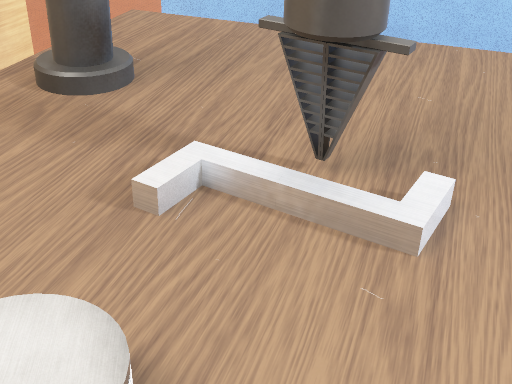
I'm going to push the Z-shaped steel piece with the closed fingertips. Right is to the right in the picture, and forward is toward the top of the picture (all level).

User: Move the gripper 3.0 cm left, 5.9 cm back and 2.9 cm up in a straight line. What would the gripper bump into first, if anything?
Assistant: Nothing
